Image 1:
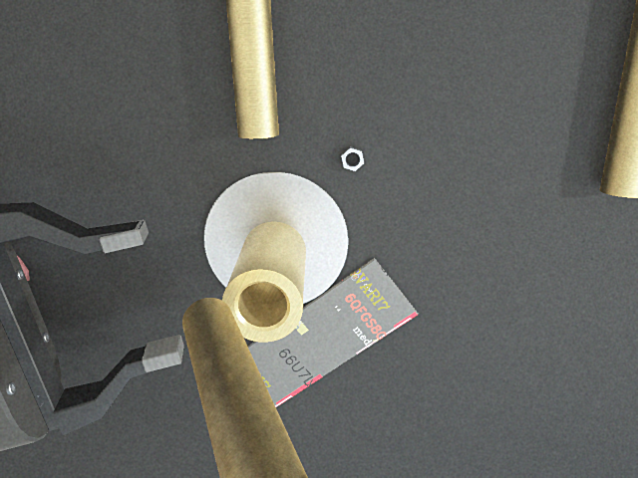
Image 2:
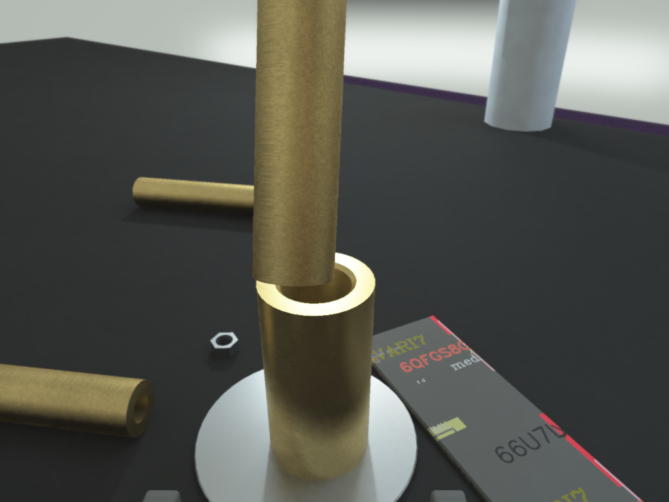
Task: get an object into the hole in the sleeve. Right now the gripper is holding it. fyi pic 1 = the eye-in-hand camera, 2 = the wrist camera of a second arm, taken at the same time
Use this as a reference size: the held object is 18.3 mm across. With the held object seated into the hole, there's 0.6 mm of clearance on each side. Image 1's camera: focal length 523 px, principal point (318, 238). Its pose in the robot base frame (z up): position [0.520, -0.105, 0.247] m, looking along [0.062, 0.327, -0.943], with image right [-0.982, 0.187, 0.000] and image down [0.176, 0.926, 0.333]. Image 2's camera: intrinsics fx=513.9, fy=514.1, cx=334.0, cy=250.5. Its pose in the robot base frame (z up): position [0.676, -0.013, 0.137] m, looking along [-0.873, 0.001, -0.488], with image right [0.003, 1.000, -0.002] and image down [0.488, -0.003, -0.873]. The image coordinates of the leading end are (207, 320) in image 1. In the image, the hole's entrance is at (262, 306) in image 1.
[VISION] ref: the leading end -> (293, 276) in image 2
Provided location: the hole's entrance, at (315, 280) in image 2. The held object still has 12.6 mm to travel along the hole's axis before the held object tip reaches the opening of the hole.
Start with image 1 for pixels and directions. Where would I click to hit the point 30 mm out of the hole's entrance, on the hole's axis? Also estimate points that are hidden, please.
(253, 347)
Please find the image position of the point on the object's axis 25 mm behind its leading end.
(219, 353)
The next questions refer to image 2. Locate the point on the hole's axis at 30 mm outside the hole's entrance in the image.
(313, 174)
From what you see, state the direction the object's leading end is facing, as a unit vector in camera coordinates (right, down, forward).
[-0.04, 0.99, 0.16]
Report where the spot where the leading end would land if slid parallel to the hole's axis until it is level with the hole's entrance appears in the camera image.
(295, 322)
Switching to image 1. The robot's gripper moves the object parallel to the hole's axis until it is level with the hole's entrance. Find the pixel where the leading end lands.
(214, 305)
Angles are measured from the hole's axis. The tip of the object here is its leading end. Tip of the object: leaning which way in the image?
Left
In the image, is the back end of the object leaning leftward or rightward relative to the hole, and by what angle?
Rightward, 19°
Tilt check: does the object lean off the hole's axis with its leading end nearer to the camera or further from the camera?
Further
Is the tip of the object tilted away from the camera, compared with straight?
Yes
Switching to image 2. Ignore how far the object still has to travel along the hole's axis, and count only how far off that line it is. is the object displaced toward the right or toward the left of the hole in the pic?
toward the left
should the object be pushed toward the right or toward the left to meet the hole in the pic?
toward the right
